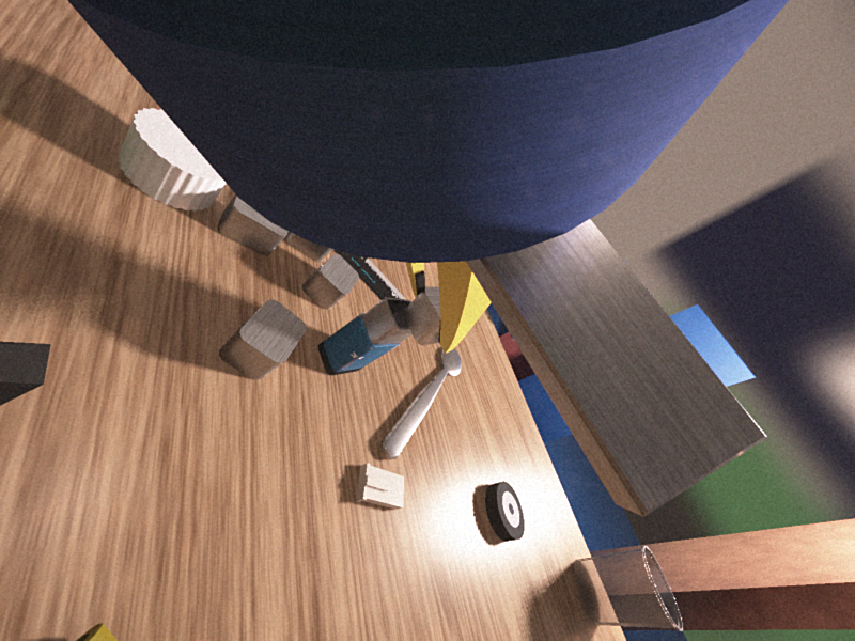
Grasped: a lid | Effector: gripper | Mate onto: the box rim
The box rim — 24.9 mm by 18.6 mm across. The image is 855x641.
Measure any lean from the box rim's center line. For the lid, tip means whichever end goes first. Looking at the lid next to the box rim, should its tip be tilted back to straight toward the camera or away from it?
Its tip should be tilted back toward the camera.
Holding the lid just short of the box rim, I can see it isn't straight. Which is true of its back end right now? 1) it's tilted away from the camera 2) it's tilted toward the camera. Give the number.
2
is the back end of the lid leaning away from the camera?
no
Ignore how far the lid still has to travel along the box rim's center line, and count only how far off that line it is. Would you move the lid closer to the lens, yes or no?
Yes
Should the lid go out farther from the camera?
No
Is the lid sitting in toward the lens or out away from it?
out
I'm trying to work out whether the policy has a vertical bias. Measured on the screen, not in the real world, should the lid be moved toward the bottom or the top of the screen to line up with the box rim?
Top
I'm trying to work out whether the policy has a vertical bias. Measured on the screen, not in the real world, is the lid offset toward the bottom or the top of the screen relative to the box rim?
Bottom
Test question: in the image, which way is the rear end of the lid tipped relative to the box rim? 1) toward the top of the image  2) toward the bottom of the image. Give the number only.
1
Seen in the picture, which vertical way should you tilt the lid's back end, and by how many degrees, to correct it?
Down, 8.4°
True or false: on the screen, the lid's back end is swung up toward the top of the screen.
True
